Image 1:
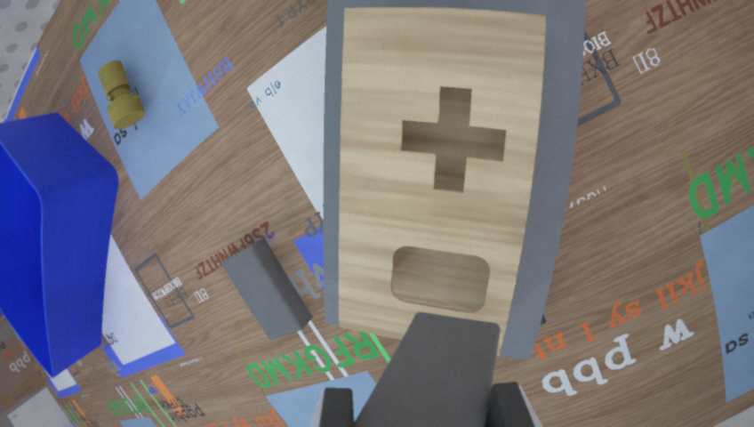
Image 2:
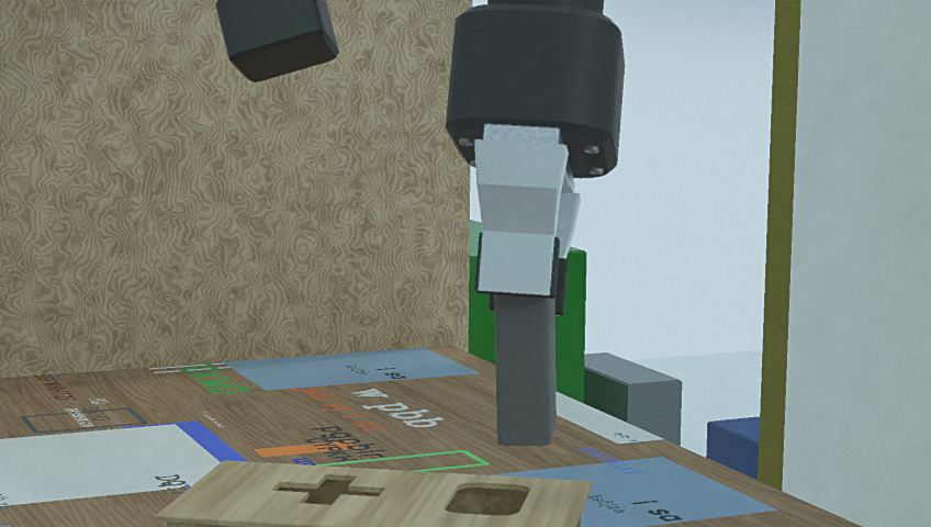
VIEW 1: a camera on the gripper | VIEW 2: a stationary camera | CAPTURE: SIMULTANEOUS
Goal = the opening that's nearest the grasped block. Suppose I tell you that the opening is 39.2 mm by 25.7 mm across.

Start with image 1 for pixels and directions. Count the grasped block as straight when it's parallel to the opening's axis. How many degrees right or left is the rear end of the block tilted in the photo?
2.8° left.
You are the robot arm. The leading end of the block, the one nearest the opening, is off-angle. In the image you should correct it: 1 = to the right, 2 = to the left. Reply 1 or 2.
2
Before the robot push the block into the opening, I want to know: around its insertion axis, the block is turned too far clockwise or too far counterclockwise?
Too far counterclockwise
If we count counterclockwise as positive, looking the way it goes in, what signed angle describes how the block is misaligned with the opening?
2.2°
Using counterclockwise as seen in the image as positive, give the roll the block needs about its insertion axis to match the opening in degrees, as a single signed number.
-2.2
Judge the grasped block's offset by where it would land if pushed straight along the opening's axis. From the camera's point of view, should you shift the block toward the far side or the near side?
The near side
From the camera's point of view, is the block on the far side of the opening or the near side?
The far side
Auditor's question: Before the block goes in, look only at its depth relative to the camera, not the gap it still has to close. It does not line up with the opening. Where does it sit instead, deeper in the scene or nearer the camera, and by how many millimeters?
Deeper in the scene, 10.4 mm
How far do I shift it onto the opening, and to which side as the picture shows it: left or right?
12.2 mm to the left
